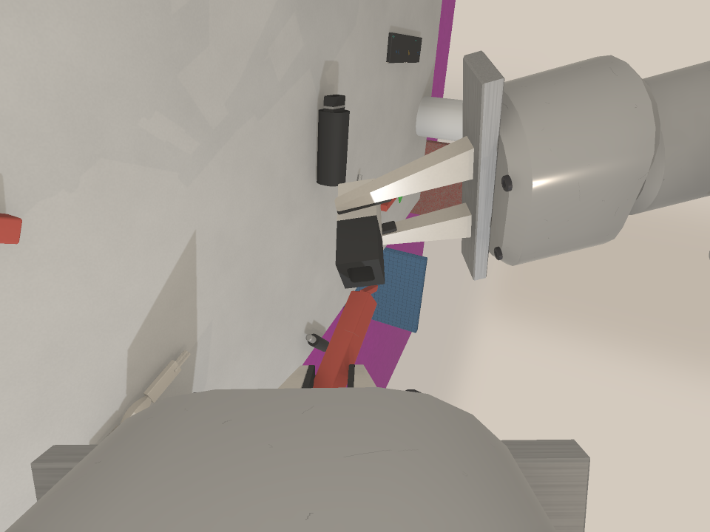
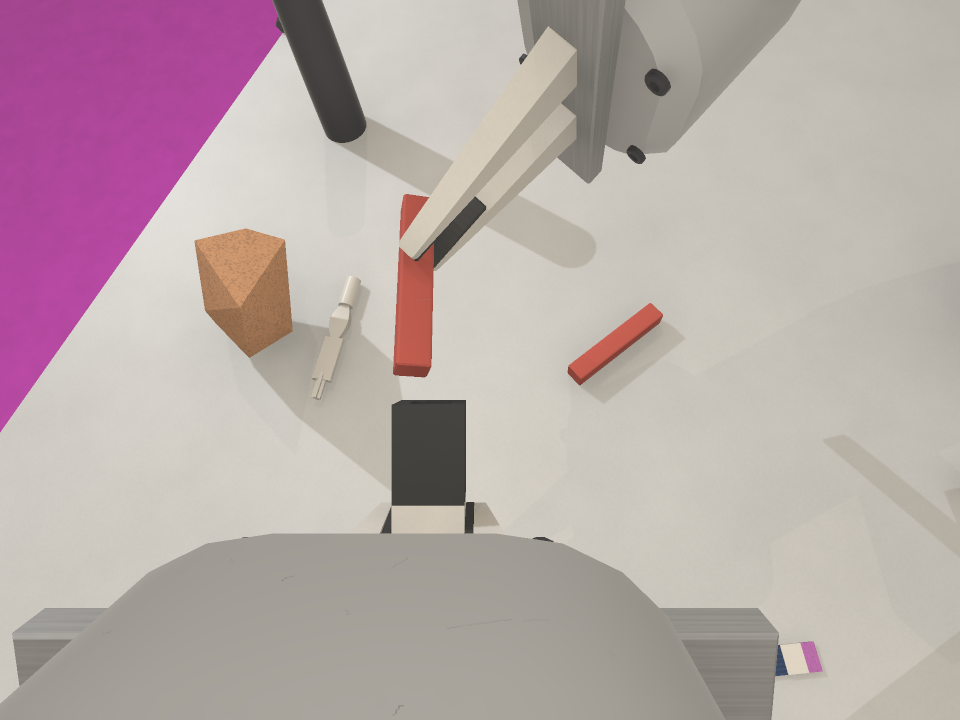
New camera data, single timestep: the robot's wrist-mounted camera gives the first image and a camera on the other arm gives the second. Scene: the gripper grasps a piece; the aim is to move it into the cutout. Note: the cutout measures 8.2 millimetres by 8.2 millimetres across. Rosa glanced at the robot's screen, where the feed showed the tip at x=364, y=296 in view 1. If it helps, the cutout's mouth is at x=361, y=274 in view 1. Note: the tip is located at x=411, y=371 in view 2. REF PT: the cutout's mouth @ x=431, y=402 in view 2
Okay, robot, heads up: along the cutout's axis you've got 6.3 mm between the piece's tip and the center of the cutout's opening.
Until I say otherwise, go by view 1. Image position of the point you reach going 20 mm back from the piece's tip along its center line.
x=342, y=351
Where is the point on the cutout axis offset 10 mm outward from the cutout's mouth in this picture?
x=361, y=300
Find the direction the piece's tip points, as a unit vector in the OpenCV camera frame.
[0.34, -0.79, 0.50]
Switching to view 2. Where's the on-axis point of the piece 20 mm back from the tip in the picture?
x=414, y=284
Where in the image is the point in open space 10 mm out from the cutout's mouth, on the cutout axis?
x=431, y=353
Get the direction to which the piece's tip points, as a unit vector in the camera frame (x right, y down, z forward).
[0.01, 0.93, -0.36]
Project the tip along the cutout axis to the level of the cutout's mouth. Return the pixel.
x=411, y=402
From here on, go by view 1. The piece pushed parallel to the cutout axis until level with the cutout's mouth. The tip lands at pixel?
x=364, y=281
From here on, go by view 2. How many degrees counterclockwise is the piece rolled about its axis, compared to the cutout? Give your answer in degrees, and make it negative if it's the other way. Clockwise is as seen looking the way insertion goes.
14
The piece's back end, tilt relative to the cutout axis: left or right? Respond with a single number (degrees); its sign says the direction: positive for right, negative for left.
1
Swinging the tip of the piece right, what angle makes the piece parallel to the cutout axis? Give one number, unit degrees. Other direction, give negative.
1
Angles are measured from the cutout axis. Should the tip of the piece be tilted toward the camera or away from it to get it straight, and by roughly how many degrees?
Away from the camera, 21°
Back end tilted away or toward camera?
away
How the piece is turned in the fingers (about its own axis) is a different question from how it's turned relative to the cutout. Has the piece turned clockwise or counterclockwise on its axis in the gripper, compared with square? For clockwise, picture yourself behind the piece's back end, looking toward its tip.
counterclockwise
